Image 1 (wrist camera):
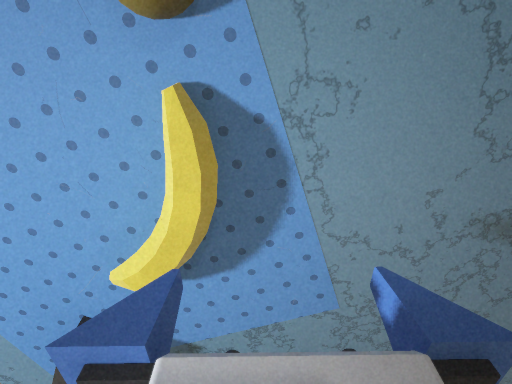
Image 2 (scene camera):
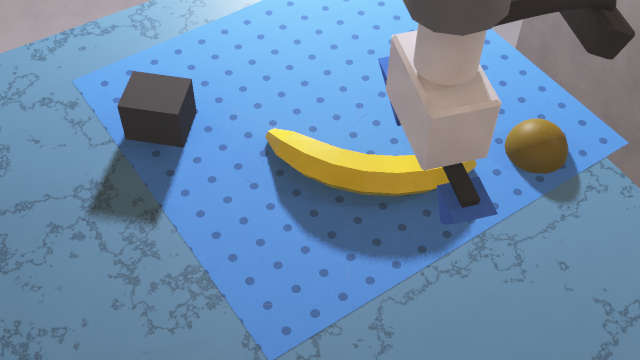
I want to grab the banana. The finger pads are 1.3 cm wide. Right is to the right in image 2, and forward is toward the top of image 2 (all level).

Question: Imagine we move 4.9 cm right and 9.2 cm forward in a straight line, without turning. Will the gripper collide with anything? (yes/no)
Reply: no
